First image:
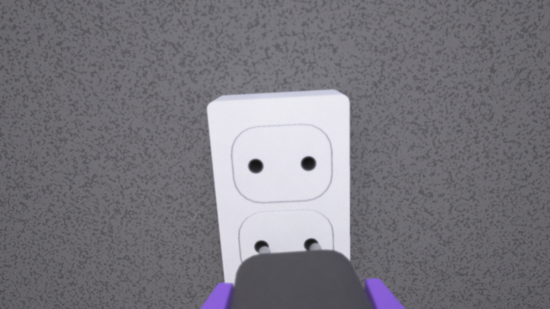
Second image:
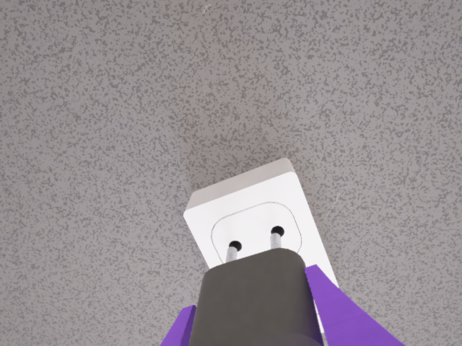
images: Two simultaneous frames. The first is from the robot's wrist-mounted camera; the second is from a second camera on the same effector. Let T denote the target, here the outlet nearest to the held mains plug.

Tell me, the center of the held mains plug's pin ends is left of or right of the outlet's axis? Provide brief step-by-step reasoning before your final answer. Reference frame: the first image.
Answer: Leading end at x=290, y=249, outlet at x=286, y=245
Gap along the axis ≈ 3.0 mm
Pushed straight in, it lands at x=289, y=245
Its miss has a component of 3.6 px right
Scale that way ≈ 2.62 px/mm
Offset = 3.6 / 2.62 = 1.4 mm
Answer: Right

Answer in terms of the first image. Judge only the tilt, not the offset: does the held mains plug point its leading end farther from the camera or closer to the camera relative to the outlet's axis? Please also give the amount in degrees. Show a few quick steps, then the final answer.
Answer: If it were straight, the held mains plug would be seen about 29° from end-on
It's seen about 26° from end-on
Its tail end leans 29 - 26 = 3° closer to the camera, so its leading end points farther from the camera
Answer: Farther, 3°

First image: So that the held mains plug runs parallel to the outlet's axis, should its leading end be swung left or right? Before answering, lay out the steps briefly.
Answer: Leading end at x=290, y=249
30 mm back along its center line: x=297, y=295
If it were straight, that would be at x=292, y=301
The difference has a component of 5.0 px right
At about 3.4 px/mm, that's 5.0 / 3.4 = 1.5 mm
Its tail end leans asin(1.5 / 30) = 3° that way, so its leading end points left
Answer: Right

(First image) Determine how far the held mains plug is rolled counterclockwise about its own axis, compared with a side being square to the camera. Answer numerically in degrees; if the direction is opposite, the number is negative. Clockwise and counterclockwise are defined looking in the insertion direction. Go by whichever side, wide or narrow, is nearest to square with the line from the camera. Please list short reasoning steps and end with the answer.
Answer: Across its leading end, its midline runs from x=259, y=251 to x=320, y=247
Square to the camera, that would run from x=259, y=254 to x=320, y=244
So it's rolled about 6° clockwise
Answer: -6
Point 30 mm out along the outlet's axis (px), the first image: x=287, y=295
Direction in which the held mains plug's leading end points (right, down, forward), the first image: [-0.03, -0.19, 0.98]
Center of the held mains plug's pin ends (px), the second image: x=253, y=243
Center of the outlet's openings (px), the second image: x=256, y=239
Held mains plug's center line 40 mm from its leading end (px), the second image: x=253, y=321
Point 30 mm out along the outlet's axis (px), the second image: x=259, y=284
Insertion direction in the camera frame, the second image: [0.04, -0.31, 0.95]
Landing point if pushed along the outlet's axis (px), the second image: x=253, y=240

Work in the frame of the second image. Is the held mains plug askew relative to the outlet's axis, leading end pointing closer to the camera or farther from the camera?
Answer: Closer

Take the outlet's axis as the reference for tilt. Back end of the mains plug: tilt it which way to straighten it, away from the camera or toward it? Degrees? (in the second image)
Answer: Toward the camera, 4°

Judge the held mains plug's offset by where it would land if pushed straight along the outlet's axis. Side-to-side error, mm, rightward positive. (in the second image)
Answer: -1.3 mm

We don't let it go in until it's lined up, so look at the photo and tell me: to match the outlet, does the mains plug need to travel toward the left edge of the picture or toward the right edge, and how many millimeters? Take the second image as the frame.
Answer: Toward the right edge, 1.3 mm
